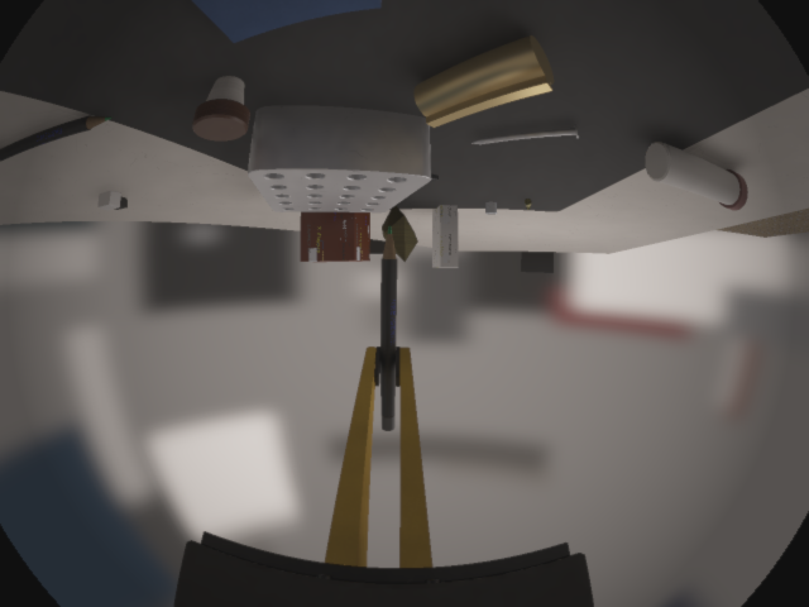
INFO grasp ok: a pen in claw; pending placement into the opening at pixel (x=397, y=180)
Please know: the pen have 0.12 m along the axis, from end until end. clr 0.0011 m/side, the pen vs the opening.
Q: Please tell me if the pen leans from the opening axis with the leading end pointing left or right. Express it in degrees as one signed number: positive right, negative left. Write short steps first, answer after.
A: Leading end at (389, 226)
50 mm back along its center line: (388, 320)
If it were straight, that would be at (390, 322)
The difference has a component of 1.7 px left
At about 1.89 px/mm, that's 1.7 / 1.89 = 0.9 mm
Its rear end leans asin(0.9 / 50) = 1° that way, so its leading end points right
Final answer: 1

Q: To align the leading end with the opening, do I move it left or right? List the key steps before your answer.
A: Leading end at (389, 226), opening at (397, 180)
Gap along the axis ≈ 29.4 mm
Pushed straight in, it lands at (390, 171)
Its miss has a component of 7.2 px left
Scale that way ≈ 1.81 px/mm
Offset = 7.2 / 1.81 = 4.0 mm
Final answer: right

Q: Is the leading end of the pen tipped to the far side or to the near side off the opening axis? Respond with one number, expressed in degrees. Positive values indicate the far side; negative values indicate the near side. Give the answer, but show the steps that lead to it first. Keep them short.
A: If it were straight, the pen would be seen about 82° from end-on
It's seen about 87° from end-on
Its rear end leans 87 - 82 = 5° to the far side, so its leading end points to the near side
Final answer: -5
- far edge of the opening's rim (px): (397, 182)
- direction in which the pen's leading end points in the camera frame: [0.02, -0.98, -0.17]
